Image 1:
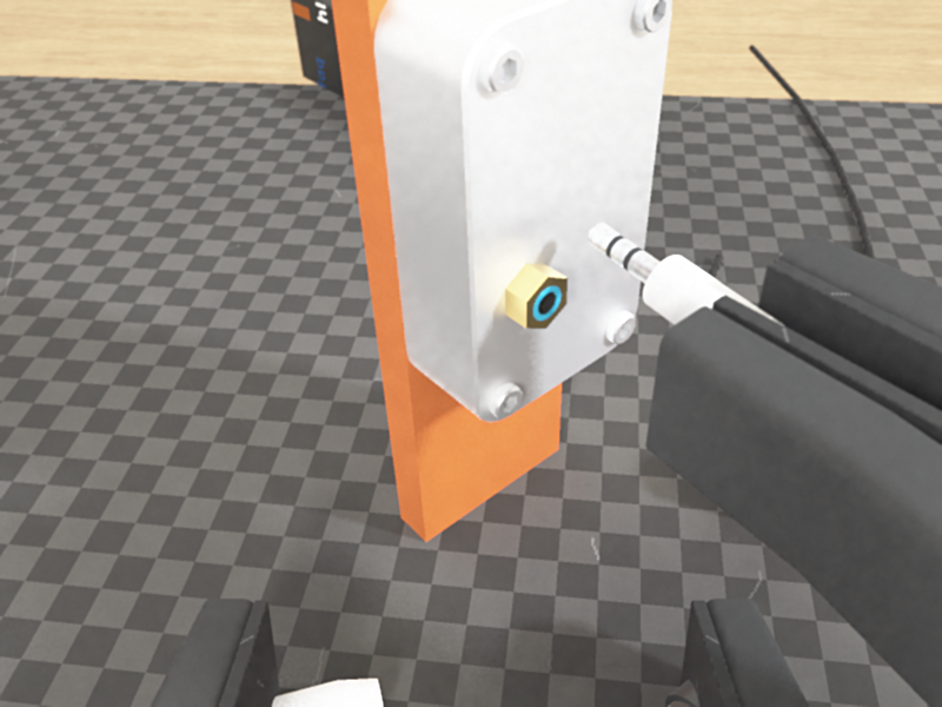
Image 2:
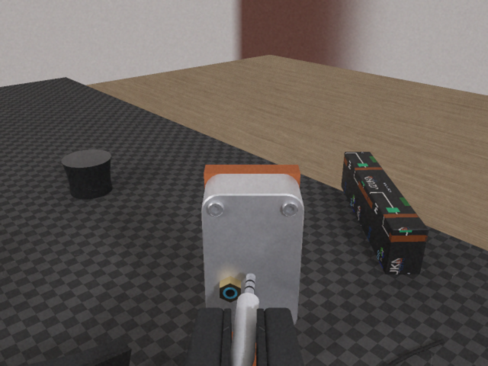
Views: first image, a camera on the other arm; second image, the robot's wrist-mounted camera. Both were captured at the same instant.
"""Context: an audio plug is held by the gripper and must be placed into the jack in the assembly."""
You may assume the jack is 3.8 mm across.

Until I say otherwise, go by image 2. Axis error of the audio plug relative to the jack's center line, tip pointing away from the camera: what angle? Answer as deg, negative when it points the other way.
-3
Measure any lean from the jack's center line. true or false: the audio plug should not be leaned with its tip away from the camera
false
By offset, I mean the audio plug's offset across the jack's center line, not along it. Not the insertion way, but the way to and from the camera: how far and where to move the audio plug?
9.4 mm farther from the camera
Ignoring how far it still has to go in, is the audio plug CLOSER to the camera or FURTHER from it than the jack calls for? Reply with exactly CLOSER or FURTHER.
CLOSER
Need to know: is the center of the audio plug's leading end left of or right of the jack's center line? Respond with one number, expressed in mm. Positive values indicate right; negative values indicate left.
8.1
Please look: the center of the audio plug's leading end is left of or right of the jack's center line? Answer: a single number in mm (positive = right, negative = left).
8.1
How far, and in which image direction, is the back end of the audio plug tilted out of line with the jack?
5° to the left
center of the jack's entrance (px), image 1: [547, 303]
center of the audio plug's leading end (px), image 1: [595, 232]
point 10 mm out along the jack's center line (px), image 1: [596, 335]
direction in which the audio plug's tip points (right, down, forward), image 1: [-0.59, -0.55, 0.59]
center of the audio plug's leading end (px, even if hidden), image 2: [250, 275]
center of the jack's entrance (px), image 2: [230, 293]
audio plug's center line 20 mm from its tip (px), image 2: [246, 313]
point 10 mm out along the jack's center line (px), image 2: [229, 310]
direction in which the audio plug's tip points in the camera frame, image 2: [0.08, -0.47, 0.88]
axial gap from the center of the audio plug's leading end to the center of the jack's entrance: 1.2 mm
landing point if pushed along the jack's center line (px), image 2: [250, 273]
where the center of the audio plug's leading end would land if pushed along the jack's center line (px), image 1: [588, 229]
